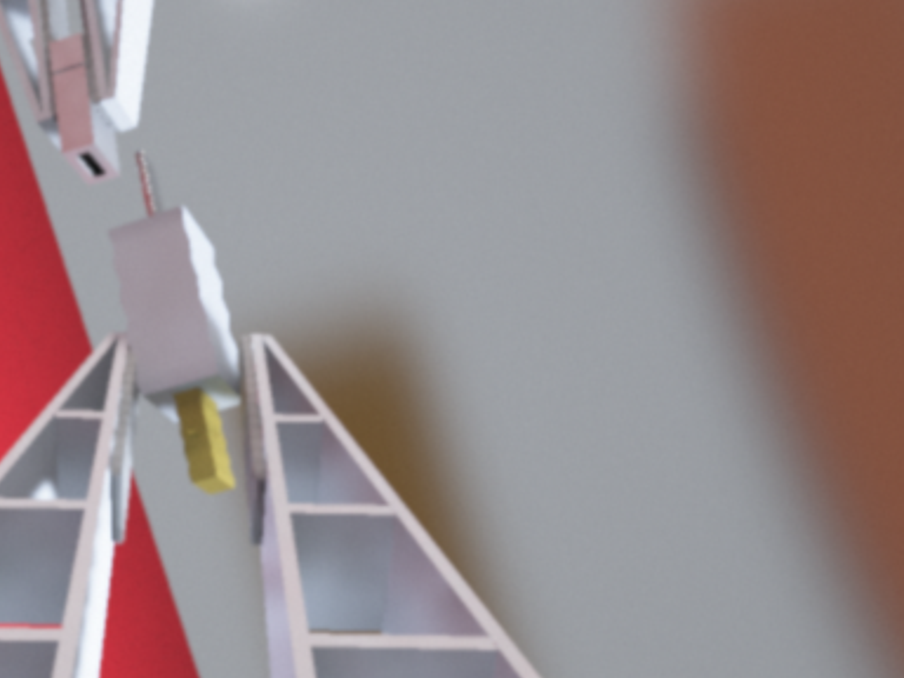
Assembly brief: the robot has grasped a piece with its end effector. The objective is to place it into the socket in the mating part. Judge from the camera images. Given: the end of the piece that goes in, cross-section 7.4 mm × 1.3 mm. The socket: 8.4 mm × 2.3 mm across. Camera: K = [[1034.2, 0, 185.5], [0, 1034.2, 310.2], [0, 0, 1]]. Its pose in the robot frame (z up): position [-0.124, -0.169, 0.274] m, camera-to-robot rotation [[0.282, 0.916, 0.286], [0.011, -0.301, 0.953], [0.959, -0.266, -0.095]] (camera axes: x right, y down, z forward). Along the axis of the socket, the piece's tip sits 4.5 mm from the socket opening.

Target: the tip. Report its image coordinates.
[145, 161]

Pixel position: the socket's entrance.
[91, 164]

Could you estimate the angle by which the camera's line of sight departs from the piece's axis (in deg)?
58 degrees

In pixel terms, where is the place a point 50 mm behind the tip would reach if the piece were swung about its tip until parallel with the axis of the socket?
[185, 438]

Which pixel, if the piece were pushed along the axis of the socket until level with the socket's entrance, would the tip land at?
[142, 139]

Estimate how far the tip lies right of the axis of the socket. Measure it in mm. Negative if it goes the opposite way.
9

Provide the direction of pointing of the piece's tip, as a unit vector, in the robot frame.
[-0.76, 0.65, 0.02]

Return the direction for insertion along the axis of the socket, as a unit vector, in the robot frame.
[-0.76, 0.65, 0.07]

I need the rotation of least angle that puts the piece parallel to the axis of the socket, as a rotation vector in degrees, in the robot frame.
[2, 2, 0]

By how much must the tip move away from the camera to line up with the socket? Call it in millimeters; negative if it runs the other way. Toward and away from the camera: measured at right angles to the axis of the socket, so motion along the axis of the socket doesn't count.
6

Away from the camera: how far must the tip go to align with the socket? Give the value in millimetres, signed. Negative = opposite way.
6

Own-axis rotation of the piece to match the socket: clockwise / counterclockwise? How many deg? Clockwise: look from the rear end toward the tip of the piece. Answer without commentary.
0 degrees

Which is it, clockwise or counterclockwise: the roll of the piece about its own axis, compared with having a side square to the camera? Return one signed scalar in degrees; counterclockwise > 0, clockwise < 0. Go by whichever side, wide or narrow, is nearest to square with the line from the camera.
13

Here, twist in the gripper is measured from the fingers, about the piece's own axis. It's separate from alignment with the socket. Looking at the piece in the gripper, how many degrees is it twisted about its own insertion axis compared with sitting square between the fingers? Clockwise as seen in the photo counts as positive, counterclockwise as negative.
-18°

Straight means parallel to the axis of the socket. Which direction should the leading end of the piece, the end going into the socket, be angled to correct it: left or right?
right

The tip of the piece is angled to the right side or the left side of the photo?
It is angled to the left side.
